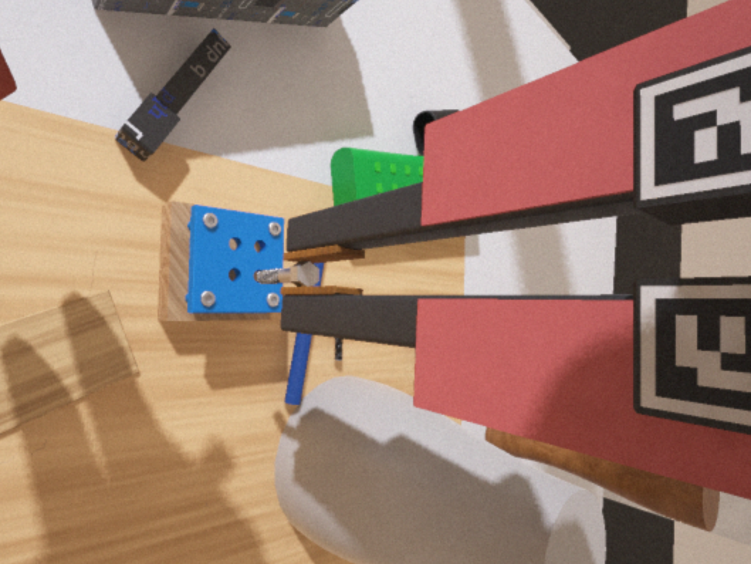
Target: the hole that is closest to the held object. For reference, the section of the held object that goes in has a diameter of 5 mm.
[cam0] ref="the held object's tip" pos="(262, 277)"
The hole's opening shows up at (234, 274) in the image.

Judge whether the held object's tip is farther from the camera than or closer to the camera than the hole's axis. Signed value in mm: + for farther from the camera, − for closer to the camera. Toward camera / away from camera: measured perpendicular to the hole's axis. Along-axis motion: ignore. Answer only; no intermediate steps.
-0.4
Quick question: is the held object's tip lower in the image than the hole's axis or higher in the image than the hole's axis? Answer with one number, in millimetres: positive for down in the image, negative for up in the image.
1.6
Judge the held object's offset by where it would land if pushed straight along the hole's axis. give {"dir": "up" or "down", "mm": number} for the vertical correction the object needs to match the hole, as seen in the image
{"dir": "up", "mm": 1.6}
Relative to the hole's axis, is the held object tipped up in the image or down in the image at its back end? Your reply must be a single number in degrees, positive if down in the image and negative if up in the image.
0
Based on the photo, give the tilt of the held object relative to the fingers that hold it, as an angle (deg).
1
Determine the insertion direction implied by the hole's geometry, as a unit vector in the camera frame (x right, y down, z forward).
[-0.60, 0.03, 0.80]
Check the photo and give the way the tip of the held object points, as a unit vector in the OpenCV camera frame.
[-0.60, 0.03, 0.80]
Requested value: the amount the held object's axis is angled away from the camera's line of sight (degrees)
29
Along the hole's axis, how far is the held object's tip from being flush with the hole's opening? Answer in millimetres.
22.8 mm
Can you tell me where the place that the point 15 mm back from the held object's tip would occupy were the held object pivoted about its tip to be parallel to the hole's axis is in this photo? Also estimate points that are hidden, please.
(285, 275)
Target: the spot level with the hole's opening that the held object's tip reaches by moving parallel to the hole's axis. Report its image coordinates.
(234, 279)
